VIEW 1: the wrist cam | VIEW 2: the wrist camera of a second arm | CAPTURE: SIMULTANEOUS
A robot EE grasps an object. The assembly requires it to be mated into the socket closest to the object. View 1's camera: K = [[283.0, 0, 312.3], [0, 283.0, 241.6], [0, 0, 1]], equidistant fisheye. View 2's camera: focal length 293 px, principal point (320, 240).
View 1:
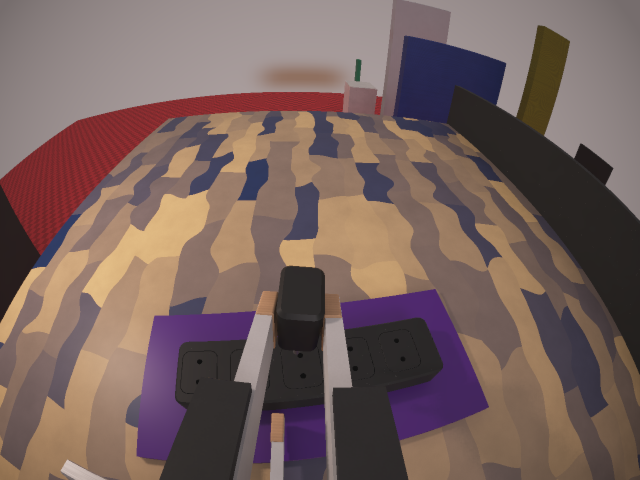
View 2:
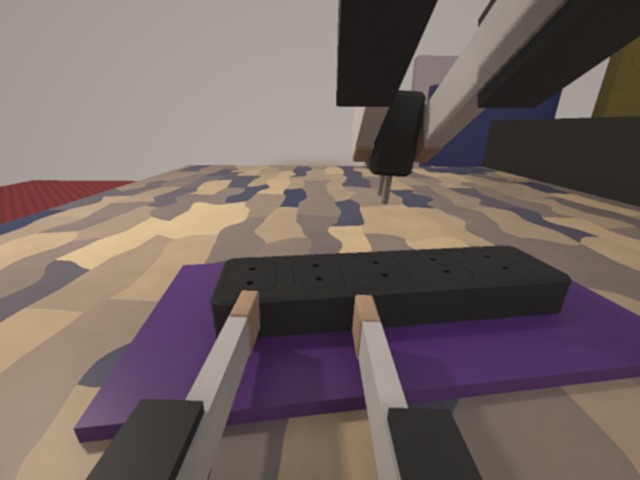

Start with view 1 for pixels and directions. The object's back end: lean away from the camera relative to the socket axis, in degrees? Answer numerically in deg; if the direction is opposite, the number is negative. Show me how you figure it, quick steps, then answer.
If it were straight, the object would be seen about 28° from end-on
It's seen about 25° from end-on
Its back end leans 28 - 25 = 3° towards the camera, so its leading end points away from the camera
=> -3
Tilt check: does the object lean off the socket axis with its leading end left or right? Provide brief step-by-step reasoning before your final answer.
Leading end at (297, 339)
50 mm back along its center line: (301, 299)
If it were straight, that would be at (296, 295)
The difference has a component of 4.9 px right
At about 1.86 px/mm, that's 4.9 / 1.86 = 2.6 mm
Its back end leans asin(2.6 / 50) = 3° that way, so its leading end points left
=> Left
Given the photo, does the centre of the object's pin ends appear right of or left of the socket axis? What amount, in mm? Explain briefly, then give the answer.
Leading end at (297, 339), socket at (301, 365)
Gap along the axis ≈ 48.7 mm
Pushed straight in, it lands at (297, 366)
Its miss has a component of 3.8 px left
Scale that way ≈ 1.22 px/mm
Offset = 3.8 / 1.22 = 3.1 mm
=> 3.1 mm left
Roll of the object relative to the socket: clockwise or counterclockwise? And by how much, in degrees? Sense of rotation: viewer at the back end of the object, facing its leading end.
10 degrees clockwise
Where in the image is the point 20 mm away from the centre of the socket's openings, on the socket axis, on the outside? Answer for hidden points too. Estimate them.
(301, 355)
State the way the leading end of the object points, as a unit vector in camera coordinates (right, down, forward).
[-0.09, 0.70, 0.71]
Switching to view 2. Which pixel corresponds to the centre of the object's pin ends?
(381, 198)
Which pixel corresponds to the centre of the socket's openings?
(380, 268)
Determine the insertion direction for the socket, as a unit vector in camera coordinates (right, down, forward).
[-0.01, 0.93, 0.37]
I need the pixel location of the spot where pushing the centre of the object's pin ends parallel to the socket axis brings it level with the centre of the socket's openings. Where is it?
(375, 268)
